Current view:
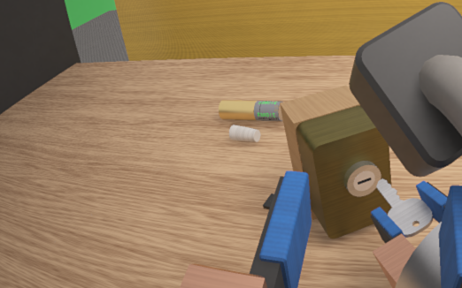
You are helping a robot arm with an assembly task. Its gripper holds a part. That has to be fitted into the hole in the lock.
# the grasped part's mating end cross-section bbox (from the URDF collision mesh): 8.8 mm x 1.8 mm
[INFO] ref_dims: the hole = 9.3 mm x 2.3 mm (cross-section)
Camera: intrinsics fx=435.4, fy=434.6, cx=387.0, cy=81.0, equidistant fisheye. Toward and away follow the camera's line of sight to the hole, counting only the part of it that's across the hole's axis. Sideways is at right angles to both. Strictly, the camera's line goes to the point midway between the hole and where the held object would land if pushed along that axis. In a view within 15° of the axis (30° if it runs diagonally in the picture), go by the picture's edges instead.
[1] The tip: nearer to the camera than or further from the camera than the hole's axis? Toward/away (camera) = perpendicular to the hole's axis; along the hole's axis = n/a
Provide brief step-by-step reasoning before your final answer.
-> Tip at [380, 180], hole at [364, 181]
Gap along the axis ≈ 14.8 mm
Pushed straight in, it lands at [369, 168]
Its miss has a component of 6.2 px nearer to the camera
Scale that way ≈ 1.19 px/mm
Offset = 6.2 / 1.19 = 5.2 mm
So: Nearer

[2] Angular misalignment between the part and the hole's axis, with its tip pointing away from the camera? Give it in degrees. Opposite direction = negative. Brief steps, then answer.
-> Tip at [380, 180]
30 mm back along its center line: [406, 212]
If it were straight, that would be at [406, 209]
The difference has a component of 1.9 px further from the camera
At about 1.19 px/mm, that's 1.9 / 1.19 = 1.6 mm
Its tail end leans asin(1.6 / 30) = 3° that way, so its tip points nearer to the camera
So: -3

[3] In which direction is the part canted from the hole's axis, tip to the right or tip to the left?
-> Right

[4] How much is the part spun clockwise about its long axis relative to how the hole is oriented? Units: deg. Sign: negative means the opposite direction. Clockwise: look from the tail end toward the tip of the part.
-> -13

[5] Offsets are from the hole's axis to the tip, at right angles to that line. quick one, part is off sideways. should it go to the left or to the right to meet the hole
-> to the left

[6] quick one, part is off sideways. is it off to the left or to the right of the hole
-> to the right

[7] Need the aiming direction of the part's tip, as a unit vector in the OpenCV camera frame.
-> [-0.46, -0.41, 0.78]

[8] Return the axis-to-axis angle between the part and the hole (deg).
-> 4°

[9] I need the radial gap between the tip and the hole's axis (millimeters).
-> 9.3 mm
